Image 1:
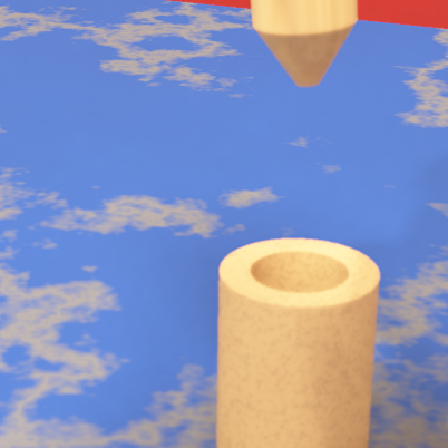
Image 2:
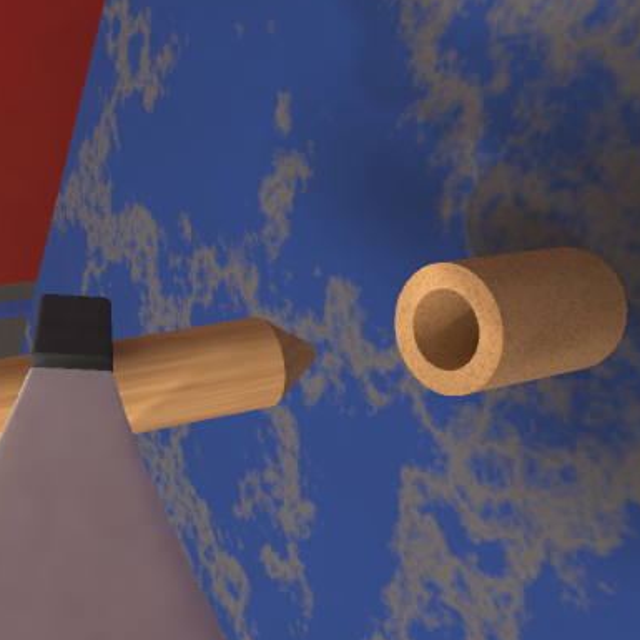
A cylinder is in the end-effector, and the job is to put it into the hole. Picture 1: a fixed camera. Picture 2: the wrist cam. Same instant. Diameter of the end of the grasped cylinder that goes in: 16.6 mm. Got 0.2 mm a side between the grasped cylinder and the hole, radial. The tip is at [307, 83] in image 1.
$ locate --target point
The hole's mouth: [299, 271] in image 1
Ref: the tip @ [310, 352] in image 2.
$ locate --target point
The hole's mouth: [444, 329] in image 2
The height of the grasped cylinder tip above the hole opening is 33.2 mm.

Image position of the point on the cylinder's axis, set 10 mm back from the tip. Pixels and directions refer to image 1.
[304, 21]

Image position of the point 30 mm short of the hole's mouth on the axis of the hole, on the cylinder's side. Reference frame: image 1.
[306, 102]

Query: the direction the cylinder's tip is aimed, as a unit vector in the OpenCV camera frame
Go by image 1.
[0.07, 0.90, 0.44]

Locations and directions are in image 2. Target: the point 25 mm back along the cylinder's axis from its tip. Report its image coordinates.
[185, 375]

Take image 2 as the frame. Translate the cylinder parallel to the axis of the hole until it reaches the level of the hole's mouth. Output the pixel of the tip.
[444, 329]

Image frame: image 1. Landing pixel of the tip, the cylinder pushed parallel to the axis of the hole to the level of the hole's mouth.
[299, 271]

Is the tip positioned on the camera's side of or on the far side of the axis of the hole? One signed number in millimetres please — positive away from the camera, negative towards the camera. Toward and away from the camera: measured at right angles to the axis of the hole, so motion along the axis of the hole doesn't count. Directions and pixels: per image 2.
-0.1

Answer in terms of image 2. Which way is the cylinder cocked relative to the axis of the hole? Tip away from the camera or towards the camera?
Towards

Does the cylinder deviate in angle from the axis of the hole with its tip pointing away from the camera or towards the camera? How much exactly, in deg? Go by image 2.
6 degrees towards

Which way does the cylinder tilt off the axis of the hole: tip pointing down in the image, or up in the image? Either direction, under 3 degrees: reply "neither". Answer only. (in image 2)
neither

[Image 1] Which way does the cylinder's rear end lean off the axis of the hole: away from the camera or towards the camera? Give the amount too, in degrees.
4 degrees away
